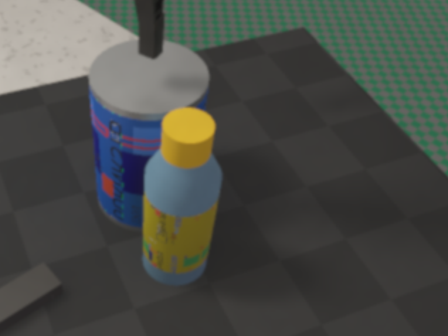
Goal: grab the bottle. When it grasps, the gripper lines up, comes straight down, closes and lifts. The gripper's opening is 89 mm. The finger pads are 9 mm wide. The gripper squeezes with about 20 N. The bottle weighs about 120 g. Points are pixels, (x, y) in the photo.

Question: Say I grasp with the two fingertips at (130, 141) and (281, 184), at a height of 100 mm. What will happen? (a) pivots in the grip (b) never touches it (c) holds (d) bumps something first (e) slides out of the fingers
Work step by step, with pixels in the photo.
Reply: Way in: clear.
The fingers overlap it by 23 mm from their tips.
Width at the pads: 32 mm
Once gripped, the pads press on it about 15° from head-on.
Weight: about 120 g
Center of mass: (179, 209), 1 mm horizontally from the middle of where it's gripped
The pads can hold that.
Answer: c
